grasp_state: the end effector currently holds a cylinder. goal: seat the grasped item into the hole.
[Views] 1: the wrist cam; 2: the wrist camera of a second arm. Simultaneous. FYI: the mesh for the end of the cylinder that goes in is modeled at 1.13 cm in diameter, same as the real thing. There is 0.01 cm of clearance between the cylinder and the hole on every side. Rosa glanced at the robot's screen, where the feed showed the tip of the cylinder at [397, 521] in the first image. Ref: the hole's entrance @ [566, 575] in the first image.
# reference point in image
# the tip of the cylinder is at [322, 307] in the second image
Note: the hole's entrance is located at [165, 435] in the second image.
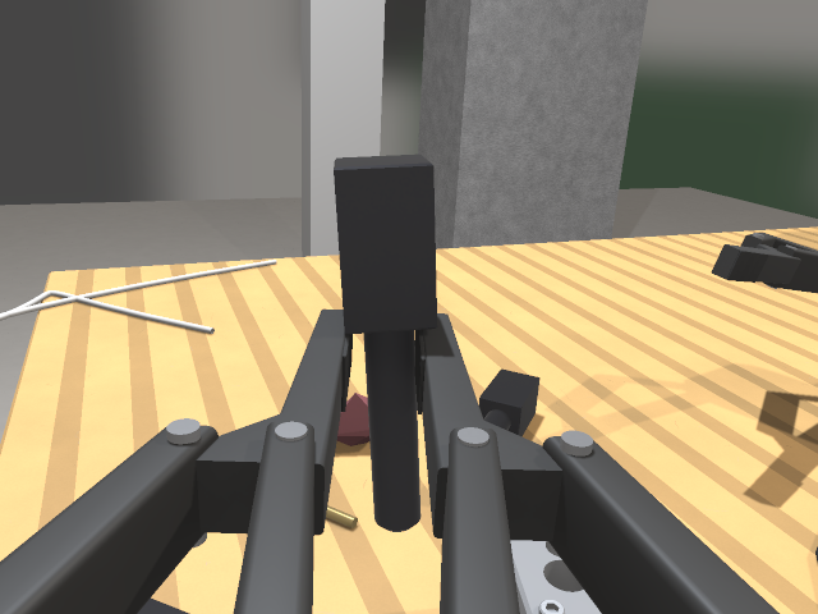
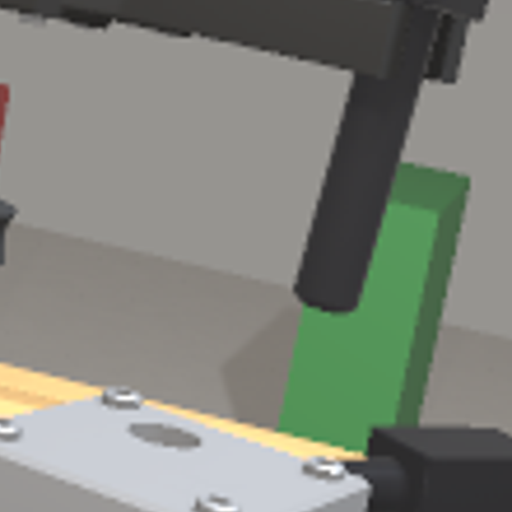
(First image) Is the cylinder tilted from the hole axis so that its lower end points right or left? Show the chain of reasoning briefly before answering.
Lower end at [397, 521]
50 mm back along its center line: [388, 327]
If it were straight, that would be at [408, 330]
The difference has a component of 20.1 px left
At about 4.52 px/mm, that's 20.1 / 4.52 = 4.4 mm
Its upper end leans asin(4.4 / 50) = 5° that way, so its lower end points right
So: right

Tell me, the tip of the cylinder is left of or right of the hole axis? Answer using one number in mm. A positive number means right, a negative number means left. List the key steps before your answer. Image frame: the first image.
Lower end at [397, 521], hole at [566, 575]
Gap along the axis ≈ 16.2 mm
Pushed straight in, it lands at [395, 575]
Its miss has a component of 170.4 px left
Scale that way ≈ 4.01 px/mm
Offset = 170.4 / 4.01 = 42.5 mm
So: -42.5

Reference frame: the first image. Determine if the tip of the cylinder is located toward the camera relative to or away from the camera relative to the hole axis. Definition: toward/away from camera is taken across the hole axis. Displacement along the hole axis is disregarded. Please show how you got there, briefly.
The first image: lower end at [397, 521], hole at [566, 575]
The second image: lower end at [322, 307], hole at [165, 435]
Let g be the gap along the axis, d the offset away from the first image's camera, and s the offset to the right in the first image
s ≈ -42.5 mm
In the first image it looks 2.3 mm out along the axis: 0.77 g + 0.63 d + 0.09 s = 2.3
In the second image it looks 25.7 mm out along the axis: 0.96 g - 0.18 d - 0.19 s = 25.7
Solving: g = 16.4 mm, d = -10.3 mm
So: toward

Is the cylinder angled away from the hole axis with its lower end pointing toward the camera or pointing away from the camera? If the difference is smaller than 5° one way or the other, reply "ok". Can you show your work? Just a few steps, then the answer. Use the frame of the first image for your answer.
If it were straight, the cylinder would be seen about 53° from end-on
It's seen about 55° from end-on
Its upper end leans 55 - 53 = 2° away from the camera, so its lower end points toward the camera
So: ok
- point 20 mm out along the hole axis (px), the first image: [576, 509]
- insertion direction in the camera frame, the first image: [-0.05, 0.94, 0.34]
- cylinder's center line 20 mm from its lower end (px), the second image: [355, 191]
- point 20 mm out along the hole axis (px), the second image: [190, 305]
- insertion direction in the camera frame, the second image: [-0.19, 0.97, 0.14]
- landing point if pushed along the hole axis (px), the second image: [303, 401]

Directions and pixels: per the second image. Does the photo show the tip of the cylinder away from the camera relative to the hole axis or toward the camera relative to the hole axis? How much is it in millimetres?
38.8 mm away
